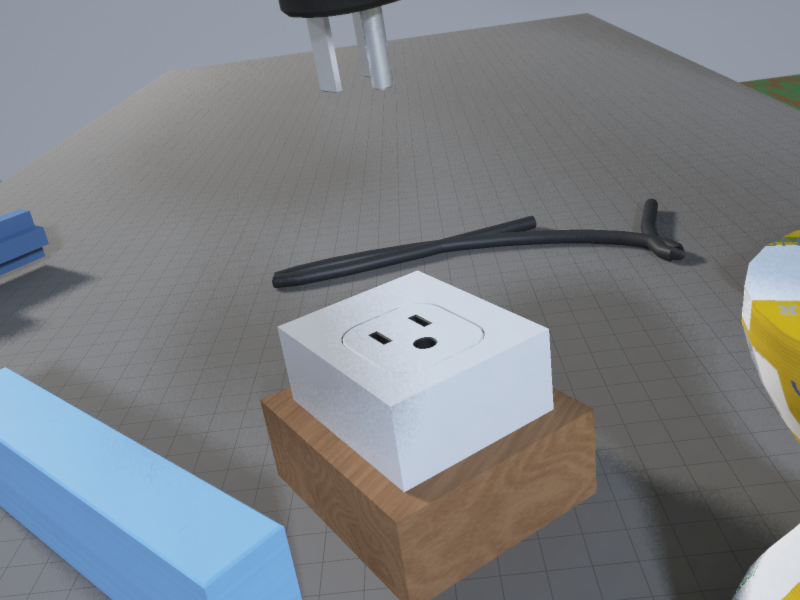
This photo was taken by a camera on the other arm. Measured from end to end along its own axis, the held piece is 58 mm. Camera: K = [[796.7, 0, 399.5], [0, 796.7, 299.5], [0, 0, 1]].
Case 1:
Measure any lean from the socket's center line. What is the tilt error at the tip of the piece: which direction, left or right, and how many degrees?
Right, 2°

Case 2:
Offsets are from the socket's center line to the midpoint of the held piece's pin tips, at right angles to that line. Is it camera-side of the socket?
No.

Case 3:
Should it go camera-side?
Yes.

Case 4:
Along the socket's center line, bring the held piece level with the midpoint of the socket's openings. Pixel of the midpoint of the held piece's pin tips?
(402, 329)

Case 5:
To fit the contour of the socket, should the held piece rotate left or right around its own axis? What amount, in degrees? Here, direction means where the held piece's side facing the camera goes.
7° left

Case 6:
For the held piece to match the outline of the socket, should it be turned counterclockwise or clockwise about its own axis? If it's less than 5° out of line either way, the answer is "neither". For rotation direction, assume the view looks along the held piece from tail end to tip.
Clockwise

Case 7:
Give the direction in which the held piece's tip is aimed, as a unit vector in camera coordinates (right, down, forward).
[0.15, 0.87, 0.46]

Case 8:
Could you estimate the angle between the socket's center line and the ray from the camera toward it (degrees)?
62

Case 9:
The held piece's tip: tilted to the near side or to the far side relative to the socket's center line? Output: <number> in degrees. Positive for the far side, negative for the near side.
2

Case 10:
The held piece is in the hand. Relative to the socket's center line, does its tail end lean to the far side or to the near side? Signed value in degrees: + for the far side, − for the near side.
-2

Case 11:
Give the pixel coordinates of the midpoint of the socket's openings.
(411, 335)

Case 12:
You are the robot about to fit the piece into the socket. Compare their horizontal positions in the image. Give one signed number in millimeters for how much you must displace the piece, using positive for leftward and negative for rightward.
-2.1 mm

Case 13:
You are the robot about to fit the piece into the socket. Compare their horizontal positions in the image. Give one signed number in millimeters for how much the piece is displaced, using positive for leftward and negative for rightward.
+2.1 mm

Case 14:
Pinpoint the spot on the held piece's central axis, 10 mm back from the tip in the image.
(359, 41)

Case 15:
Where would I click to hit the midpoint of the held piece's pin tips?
(366, 86)

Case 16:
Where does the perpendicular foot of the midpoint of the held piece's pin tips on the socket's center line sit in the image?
(376, 88)
